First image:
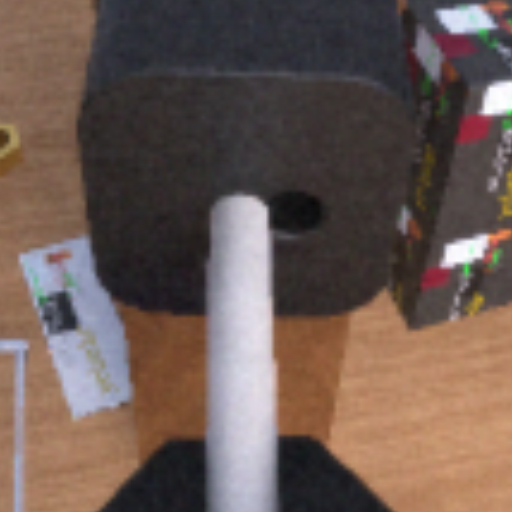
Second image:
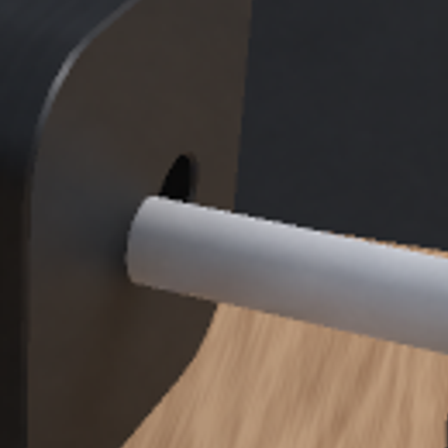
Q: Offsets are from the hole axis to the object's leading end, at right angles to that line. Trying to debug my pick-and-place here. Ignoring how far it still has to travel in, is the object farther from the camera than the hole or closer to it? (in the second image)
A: Closer
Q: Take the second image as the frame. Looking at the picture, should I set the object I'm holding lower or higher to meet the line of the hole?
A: higher
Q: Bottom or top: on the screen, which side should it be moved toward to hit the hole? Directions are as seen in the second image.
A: top
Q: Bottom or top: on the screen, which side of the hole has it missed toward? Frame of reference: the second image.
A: bottom
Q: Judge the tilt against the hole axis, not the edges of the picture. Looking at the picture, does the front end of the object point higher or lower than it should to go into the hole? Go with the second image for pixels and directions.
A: lower
